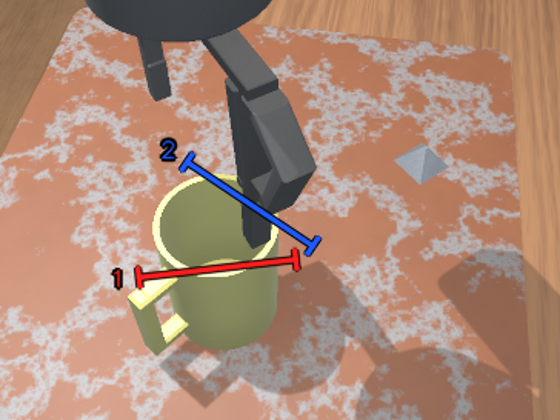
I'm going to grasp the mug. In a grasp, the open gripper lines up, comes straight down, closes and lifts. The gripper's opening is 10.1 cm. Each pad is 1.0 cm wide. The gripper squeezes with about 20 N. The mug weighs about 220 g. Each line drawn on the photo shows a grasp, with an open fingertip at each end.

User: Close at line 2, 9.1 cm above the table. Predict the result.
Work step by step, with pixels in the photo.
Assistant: Open fingertips: (187, 162) and (312, 246)
Way in: clear.
The fingers overlap it by 0.8 cm from their tips.
They meet a corner or a slope.
That's too steep for friction to hold.
Answer: It slips out as the fingers close.
